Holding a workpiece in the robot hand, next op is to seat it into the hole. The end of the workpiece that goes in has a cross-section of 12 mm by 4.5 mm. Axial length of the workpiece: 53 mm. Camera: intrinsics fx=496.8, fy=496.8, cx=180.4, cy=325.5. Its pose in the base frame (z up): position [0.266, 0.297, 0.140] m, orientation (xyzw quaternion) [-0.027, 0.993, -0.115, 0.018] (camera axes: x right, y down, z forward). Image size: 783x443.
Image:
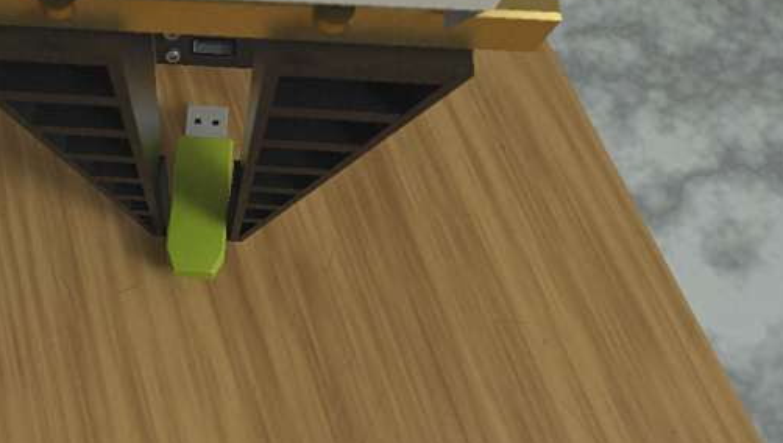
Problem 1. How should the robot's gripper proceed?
It's lined up and straight, so push it straight in.
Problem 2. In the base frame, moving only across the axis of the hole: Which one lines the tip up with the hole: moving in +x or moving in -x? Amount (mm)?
0.1 mm +x
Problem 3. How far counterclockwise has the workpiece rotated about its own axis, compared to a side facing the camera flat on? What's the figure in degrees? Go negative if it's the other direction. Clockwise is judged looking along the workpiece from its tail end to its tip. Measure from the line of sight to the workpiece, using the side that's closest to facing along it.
2
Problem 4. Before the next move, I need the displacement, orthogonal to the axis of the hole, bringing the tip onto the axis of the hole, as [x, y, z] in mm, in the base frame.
[0.1, 0.0, 0.2]
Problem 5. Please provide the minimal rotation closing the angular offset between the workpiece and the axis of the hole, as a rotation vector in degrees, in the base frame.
[0, 0, 0]
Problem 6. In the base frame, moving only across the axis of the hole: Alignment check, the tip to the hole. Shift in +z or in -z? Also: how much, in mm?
0.2 mm +z
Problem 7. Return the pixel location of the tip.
(208, 110)
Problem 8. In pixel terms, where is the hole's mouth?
(213, 47)
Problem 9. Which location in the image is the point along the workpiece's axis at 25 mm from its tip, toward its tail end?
(201, 185)
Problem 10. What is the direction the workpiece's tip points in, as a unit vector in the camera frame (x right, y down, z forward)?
[0.09, -0.97, 0.23]
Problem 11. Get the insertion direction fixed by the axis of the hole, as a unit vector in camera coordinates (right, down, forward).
[0.09, -0.97, 0.23]
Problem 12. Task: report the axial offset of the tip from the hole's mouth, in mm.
22.5
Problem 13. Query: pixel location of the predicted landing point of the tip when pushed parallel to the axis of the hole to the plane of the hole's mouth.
(213, 47)
